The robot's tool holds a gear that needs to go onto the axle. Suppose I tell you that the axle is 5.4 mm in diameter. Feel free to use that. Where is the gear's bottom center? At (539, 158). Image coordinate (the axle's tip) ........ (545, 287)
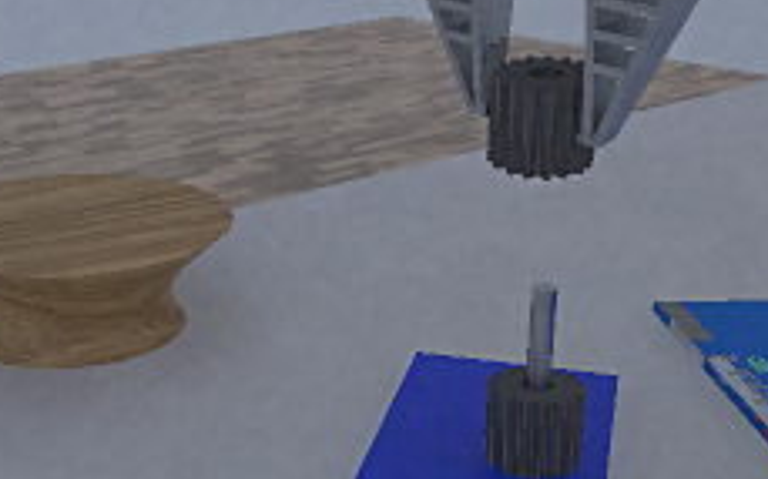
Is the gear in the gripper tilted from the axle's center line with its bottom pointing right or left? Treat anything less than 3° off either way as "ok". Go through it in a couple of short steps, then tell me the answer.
Bottom at (539, 158)
10 mm back along its center line: (543, 112)
If it were straight, that would be at (543, 109)
The difference has a component of 0.1 px left
At about 5.18 px/mm, that's 0.1 / 5.18 = 0.0 mm
Its rear end leans asin(0.0 / 10) = 0° that way
Answer: ok
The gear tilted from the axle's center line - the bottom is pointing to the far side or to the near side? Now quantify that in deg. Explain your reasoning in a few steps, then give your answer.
If it were straight, the gear would be seen about 75° from end-on
It's seen about 67° from end-on
Its rear end leans 75 - 67 = 8° to the near side, so its bottom points to the far side
Answer: 8° to the far side
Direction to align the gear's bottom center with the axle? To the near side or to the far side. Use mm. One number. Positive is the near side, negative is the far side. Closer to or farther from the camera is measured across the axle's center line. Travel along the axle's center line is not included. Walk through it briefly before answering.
Bottom at (539, 158), axle at (545, 287)
Gap along the axis ≈ 29.5 mm
Pushed straight on, it lands at (529, 295)
Its miss has a component of 8.9 px to the near side
Scale that way ≈ 1.64 px/mm
Offset = 8.9 / 1.64 = 5.4 mm
Answer: -5.4
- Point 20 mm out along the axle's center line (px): (552, 197)
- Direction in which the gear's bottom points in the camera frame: [0.05, 0.87, 0.48]
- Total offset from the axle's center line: 6.2 mm
